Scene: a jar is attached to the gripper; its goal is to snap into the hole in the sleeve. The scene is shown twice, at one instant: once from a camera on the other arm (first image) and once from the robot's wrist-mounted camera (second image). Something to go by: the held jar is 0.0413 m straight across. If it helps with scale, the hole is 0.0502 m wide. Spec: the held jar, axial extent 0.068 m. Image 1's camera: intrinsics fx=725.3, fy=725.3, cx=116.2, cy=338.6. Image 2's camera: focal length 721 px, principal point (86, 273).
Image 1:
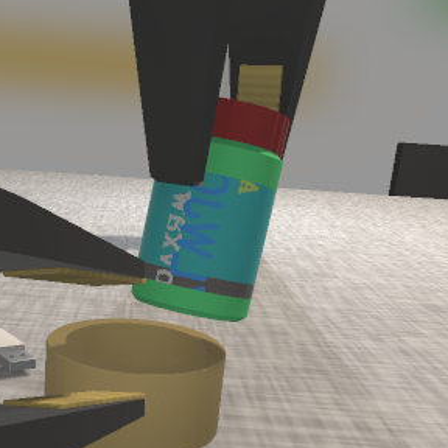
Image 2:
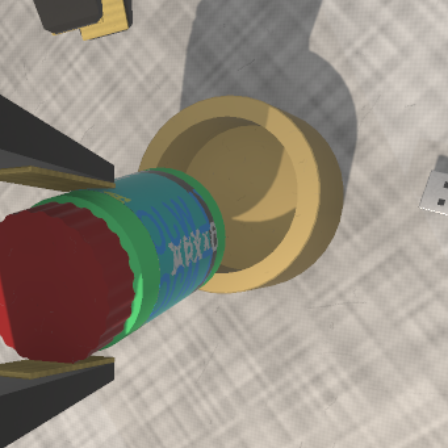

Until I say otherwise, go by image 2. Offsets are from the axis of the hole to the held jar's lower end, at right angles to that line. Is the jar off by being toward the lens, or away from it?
Away from the lens, 11.7 mm.
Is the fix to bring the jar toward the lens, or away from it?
Toward the lens, 11.7 mm.
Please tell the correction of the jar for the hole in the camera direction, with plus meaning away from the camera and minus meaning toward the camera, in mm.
-11.7 mm
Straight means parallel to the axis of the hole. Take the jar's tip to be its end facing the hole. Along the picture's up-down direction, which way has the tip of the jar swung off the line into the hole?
Upward
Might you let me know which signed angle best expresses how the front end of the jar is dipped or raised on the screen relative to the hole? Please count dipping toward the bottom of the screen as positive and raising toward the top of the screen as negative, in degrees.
-12°
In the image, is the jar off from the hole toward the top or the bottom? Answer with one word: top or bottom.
bottom
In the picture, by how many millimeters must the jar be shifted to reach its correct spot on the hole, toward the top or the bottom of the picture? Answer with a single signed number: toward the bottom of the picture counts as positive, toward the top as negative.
-12.3 mm
